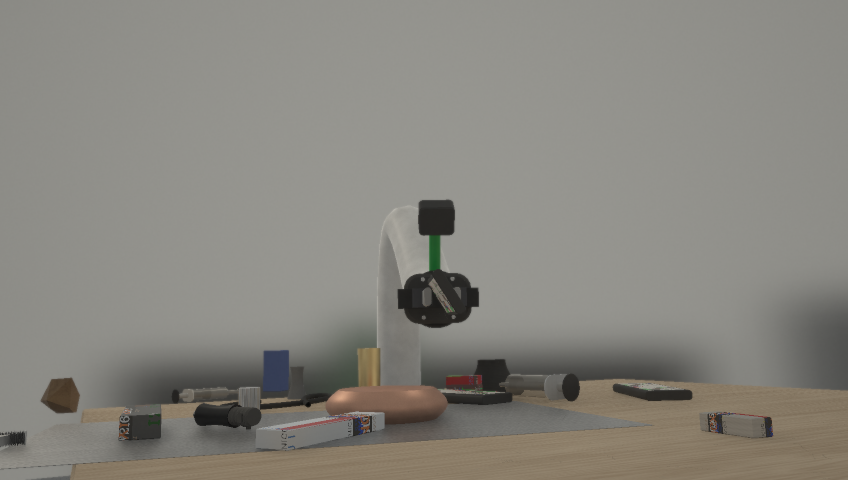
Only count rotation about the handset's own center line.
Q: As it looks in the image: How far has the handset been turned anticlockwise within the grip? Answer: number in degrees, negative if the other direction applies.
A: 31.5
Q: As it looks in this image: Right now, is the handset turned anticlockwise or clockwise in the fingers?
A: anticlockwise
